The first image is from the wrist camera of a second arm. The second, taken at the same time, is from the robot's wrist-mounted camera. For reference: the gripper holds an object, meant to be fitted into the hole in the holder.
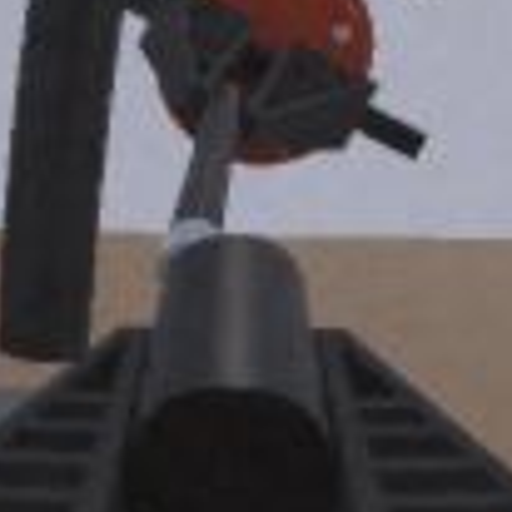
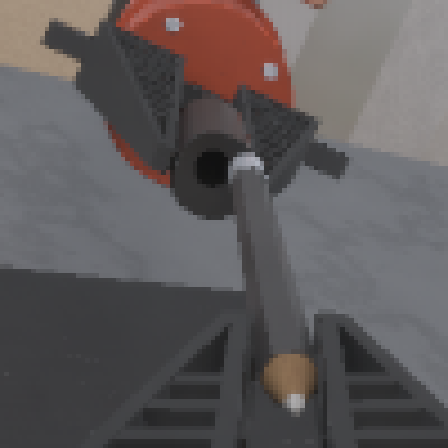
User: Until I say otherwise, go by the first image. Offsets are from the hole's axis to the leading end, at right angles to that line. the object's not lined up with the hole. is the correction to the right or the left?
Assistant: to the right
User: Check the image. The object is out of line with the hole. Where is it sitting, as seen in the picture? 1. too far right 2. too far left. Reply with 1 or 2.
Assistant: 2
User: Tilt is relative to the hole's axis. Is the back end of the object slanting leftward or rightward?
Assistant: It slants rightward.
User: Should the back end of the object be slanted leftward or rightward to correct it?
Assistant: It should be slanted leftward.
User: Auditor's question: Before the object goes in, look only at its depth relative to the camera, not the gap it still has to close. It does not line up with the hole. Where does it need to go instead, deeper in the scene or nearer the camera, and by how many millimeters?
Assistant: Deeper in the scene, 3 mm
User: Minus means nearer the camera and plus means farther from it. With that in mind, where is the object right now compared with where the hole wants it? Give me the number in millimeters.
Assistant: -3 mm
